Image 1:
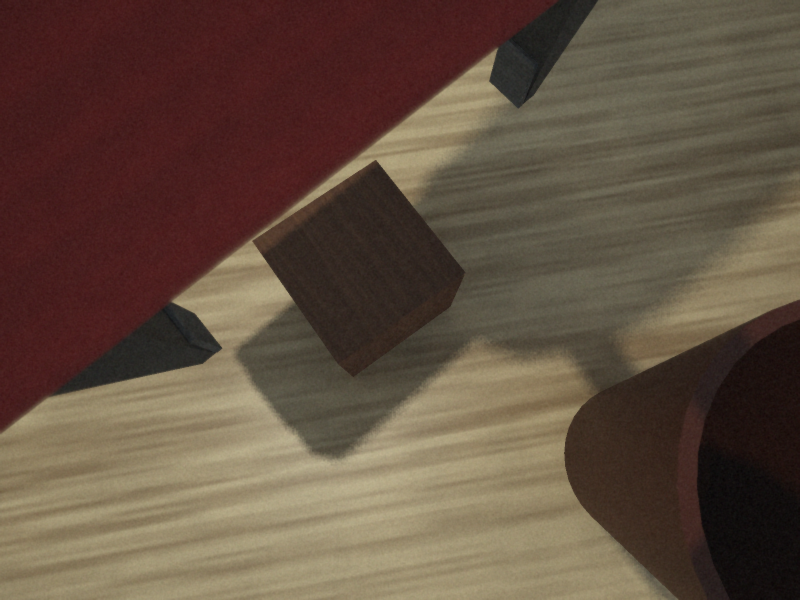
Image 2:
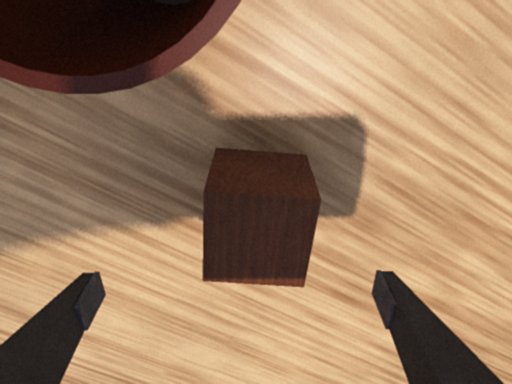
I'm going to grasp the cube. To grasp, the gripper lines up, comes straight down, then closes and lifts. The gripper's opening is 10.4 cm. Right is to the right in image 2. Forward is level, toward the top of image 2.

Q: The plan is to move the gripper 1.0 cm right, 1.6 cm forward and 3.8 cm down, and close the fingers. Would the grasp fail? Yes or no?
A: No

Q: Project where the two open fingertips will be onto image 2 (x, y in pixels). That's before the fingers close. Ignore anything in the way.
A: (148, 198) and (375, 197)

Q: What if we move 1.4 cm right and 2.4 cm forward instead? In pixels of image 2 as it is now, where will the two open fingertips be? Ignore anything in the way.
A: (127, 230) and (423, 229)

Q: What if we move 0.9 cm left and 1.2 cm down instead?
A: (93, 261) and (343, 260)

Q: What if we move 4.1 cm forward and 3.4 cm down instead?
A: (114, 150) and (365, 149)

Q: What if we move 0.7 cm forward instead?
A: (99, 269) and (376, 267)

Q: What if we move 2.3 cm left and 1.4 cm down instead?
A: (61, 259) and (309, 258)

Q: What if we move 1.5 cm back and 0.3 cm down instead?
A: (113, 305) and (365, 304)
